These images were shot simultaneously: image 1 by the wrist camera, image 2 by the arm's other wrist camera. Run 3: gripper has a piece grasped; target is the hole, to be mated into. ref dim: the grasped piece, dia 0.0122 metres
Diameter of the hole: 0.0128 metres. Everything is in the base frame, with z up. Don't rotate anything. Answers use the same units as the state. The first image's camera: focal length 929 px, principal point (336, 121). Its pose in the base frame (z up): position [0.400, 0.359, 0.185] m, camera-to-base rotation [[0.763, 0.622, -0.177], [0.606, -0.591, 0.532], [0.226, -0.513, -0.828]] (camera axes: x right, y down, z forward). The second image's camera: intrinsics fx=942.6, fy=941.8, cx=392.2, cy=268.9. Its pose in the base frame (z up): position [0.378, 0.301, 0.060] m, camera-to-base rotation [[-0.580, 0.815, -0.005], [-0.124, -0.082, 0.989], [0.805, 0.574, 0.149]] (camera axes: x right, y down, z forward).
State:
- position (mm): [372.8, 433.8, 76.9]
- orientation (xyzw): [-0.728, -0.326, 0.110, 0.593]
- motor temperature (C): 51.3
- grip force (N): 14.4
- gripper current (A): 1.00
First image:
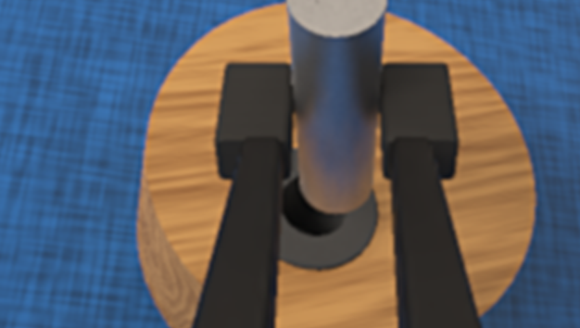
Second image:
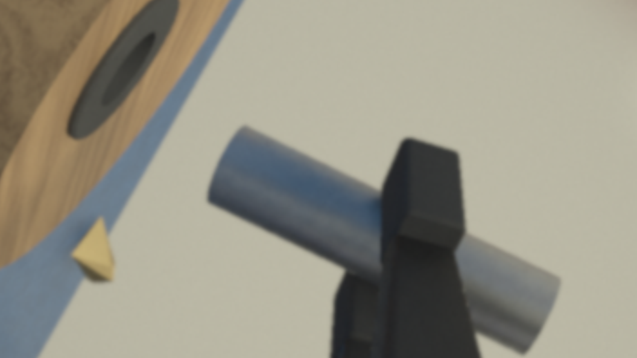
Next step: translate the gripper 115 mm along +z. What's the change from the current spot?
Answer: [0.0, 0.0, 115.0]
